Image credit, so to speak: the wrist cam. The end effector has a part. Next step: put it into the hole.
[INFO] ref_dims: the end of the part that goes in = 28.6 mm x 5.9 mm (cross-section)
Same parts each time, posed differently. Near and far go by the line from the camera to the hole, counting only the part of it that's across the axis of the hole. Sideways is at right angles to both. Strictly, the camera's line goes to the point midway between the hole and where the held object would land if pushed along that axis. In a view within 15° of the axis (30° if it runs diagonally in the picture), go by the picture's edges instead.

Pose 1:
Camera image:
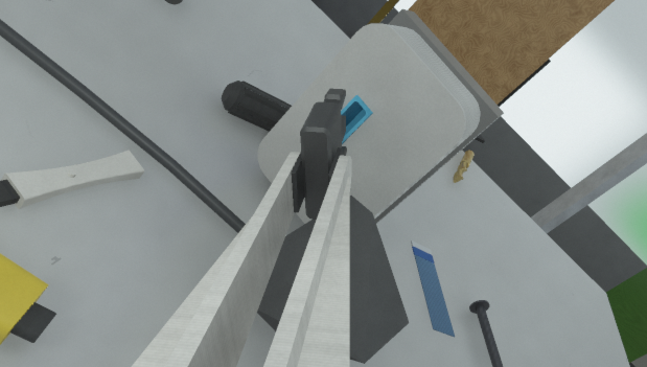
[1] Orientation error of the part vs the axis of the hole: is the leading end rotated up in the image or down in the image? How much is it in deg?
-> 22 deg up
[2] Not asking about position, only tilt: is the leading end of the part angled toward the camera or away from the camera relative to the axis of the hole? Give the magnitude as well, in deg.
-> 11 deg away
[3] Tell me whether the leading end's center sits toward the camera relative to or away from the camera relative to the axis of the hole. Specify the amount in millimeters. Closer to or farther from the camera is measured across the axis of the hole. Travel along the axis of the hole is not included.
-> 7.1 mm toward
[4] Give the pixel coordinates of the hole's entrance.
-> (337, 131)
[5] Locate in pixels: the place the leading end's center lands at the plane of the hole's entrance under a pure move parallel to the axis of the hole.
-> (350, 118)

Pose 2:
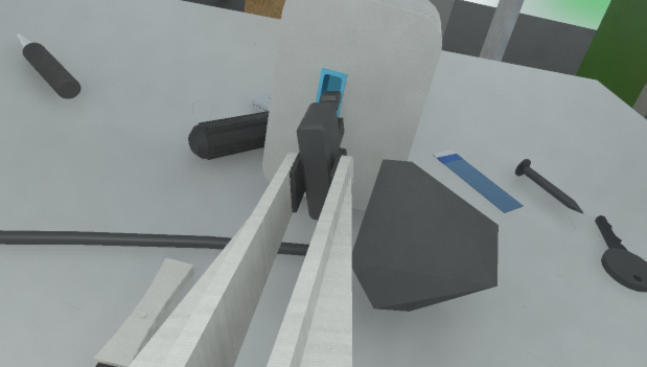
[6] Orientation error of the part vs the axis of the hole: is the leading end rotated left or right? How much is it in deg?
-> 0 deg
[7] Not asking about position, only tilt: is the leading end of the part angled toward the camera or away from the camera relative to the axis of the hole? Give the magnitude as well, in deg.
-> 2 deg away
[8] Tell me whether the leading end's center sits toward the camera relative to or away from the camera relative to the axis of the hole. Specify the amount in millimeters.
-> 1.2 mm away
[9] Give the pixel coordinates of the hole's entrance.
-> (326, 112)
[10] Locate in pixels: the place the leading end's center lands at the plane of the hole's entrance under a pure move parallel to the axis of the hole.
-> (337, 120)

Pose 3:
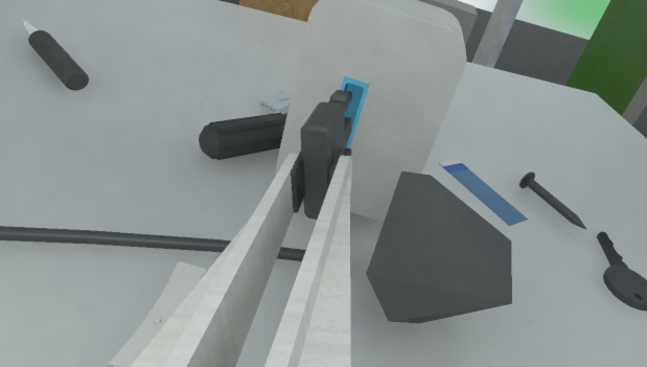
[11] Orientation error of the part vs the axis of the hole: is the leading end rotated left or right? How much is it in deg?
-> 4 deg right
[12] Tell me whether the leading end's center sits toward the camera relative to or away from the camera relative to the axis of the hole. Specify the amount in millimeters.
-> 0.4 mm away
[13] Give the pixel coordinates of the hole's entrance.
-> (345, 120)
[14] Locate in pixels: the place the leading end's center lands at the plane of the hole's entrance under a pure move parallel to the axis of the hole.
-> (344, 121)

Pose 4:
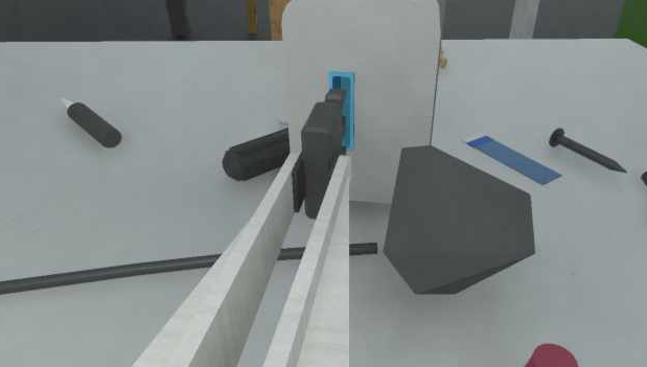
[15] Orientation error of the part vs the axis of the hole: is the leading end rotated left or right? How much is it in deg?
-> 0 deg
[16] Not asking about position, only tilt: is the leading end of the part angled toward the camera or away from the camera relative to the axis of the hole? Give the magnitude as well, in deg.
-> 0 deg
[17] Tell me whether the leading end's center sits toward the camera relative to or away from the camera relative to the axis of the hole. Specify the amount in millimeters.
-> 0.0 mm
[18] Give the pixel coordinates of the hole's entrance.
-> (341, 113)
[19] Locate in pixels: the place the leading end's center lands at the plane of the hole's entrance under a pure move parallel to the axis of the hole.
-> (341, 113)

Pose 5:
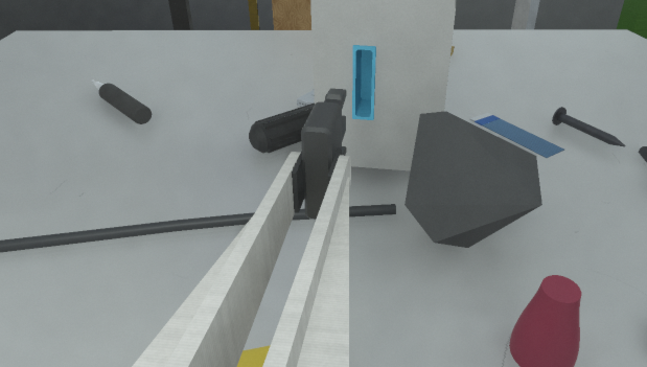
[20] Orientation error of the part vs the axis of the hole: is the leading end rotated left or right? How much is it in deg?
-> 0 deg
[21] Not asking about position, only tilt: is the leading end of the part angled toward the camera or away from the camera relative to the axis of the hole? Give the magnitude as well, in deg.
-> 0 deg
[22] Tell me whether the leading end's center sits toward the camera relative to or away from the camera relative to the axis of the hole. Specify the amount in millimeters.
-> 4.9 mm away
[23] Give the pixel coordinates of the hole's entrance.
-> (363, 84)
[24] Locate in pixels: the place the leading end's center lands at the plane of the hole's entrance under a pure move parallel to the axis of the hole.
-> (349, 91)

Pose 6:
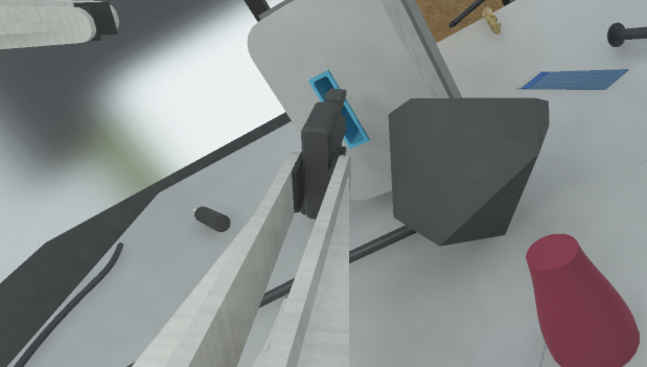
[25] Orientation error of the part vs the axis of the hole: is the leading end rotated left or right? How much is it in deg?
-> 6 deg left
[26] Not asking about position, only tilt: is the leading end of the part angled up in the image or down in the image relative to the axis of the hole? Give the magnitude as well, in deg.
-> 0 deg
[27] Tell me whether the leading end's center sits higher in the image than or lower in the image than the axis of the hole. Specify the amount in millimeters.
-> 1.5 mm higher
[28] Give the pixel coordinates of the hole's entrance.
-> (339, 111)
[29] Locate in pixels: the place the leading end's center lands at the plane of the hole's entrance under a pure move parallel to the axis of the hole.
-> (346, 108)

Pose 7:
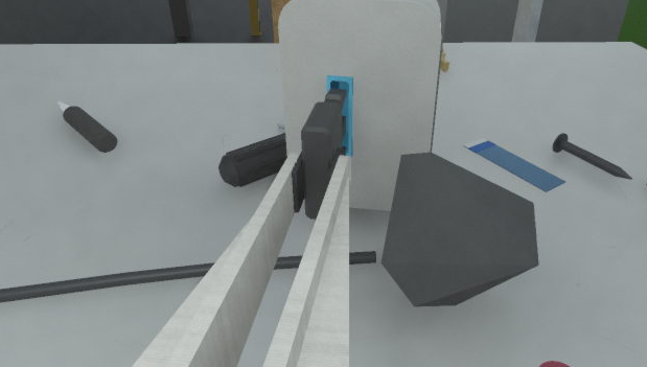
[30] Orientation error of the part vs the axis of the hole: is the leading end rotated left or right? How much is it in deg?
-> 0 deg
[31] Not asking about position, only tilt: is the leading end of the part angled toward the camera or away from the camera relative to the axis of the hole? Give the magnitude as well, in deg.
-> 0 deg
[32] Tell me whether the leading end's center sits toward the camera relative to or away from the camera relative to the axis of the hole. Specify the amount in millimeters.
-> 0.3 mm away
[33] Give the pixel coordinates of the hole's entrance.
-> (339, 118)
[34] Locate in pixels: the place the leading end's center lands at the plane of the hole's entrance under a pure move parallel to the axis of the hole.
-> (339, 119)

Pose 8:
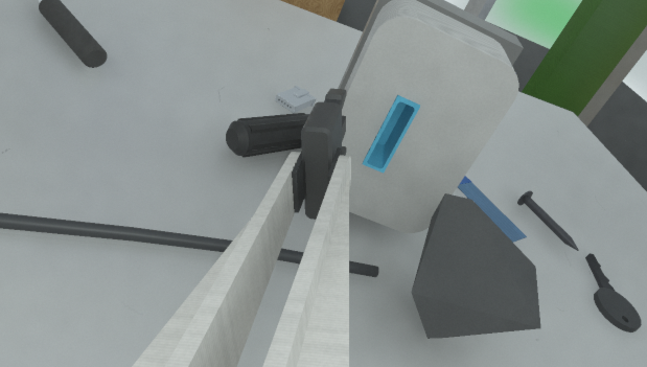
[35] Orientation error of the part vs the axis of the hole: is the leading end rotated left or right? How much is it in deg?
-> 2 deg right
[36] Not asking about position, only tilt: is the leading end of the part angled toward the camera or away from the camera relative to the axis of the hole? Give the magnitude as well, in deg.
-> 1 deg away
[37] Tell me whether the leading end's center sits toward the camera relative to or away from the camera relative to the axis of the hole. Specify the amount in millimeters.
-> 3.8 mm toward
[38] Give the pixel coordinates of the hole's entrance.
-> (390, 136)
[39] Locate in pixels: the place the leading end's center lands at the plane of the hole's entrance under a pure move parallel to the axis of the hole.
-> (339, 118)
